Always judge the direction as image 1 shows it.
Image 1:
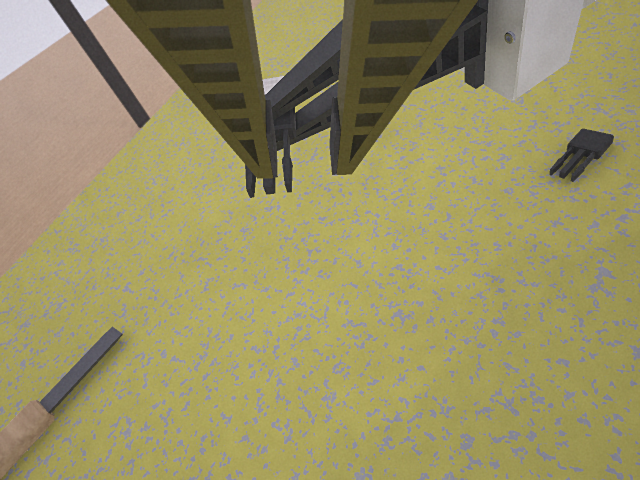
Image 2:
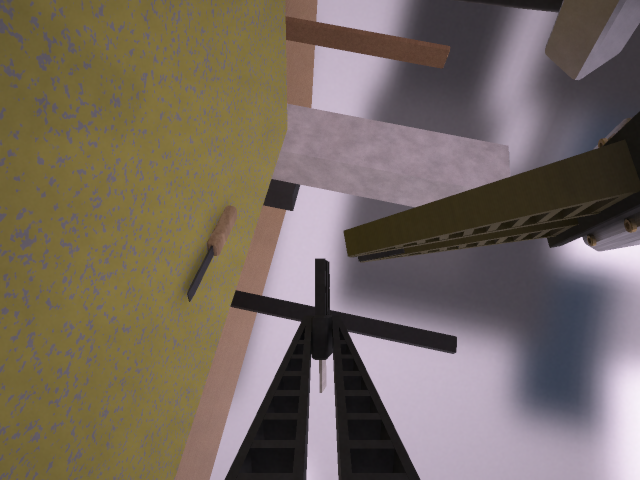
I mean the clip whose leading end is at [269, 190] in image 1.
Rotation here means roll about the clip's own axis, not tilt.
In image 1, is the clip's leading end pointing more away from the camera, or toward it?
toward
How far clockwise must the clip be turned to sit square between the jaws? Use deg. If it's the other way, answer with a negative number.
-9
